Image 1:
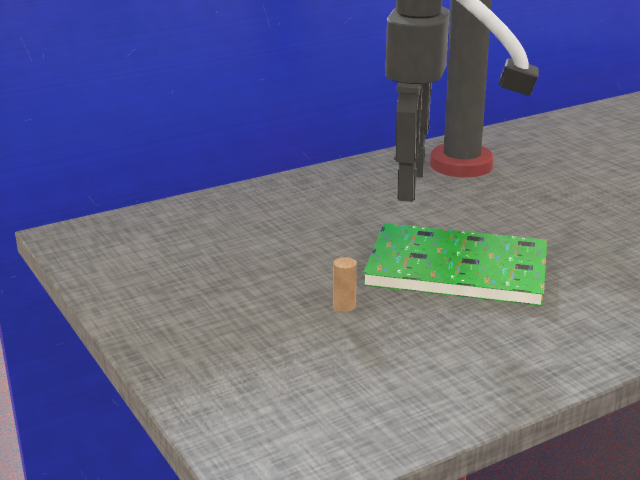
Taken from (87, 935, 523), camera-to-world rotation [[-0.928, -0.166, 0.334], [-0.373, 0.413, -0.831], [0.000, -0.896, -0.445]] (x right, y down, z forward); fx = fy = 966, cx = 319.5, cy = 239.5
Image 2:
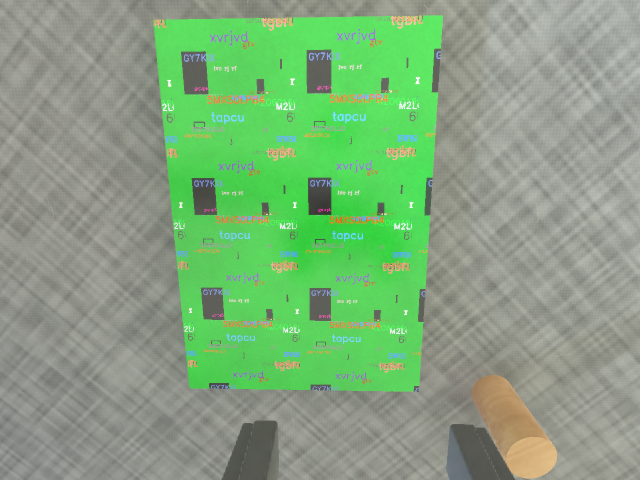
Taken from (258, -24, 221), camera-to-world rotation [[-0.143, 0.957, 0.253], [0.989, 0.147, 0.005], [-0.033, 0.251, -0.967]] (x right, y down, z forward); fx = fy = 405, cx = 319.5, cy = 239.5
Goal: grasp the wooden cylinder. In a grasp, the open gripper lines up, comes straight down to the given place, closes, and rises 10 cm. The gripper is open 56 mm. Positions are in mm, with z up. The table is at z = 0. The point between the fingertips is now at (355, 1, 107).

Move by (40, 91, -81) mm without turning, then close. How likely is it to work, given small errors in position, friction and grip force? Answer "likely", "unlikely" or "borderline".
likely

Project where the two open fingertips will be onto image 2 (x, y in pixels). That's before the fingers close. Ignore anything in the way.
(451, 419) and (554, 421)

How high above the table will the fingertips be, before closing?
26 mm
